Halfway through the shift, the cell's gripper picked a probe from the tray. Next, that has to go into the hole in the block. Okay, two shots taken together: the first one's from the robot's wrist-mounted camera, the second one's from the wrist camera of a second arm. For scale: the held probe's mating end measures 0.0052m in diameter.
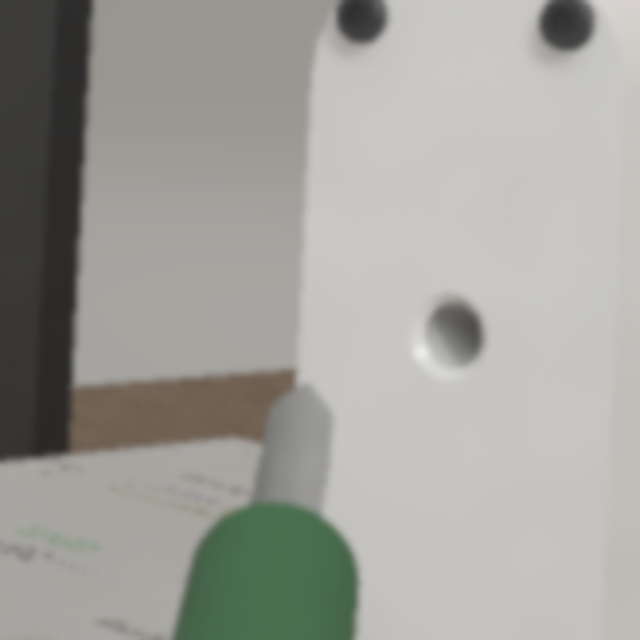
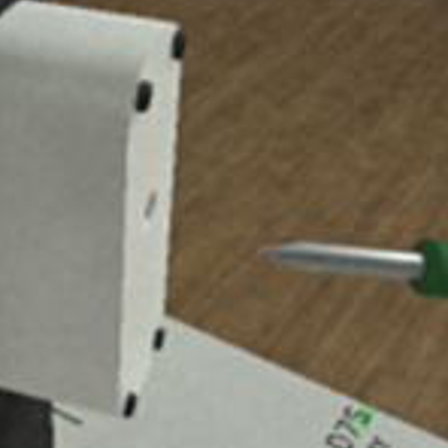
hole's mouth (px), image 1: (448, 336)
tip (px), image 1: (306, 387)
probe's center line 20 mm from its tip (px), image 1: (290, 488)
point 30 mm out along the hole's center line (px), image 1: (266, 366)
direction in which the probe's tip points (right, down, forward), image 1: [0.03, -0.18, 0.98]
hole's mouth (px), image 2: (150, 211)
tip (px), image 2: (260, 250)
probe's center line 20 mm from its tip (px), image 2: (356, 260)
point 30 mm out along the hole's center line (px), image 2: (311, 243)
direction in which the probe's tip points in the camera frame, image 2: [-0.95, -0.09, -0.31]
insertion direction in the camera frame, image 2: [-0.95, -0.20, 0.22]
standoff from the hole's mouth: 21.3 mm
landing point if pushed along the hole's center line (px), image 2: (147, 227)
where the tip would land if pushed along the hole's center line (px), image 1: (432, 363)
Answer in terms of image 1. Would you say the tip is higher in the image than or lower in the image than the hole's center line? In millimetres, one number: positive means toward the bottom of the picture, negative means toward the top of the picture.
2.1
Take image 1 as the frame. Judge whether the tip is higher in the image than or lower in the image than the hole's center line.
lower
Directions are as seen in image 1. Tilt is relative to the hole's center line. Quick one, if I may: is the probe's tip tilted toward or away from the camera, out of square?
Away
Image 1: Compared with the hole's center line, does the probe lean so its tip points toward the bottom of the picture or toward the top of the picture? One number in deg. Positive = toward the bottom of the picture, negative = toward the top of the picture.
-20
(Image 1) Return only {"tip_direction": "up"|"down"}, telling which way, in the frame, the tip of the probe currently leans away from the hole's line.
{"tip_direction": "up"}
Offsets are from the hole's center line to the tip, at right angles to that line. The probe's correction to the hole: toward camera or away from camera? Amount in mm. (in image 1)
Toward camera, 2.1 mm.
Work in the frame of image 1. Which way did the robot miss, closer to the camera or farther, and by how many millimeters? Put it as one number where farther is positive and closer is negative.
+2.1 mm
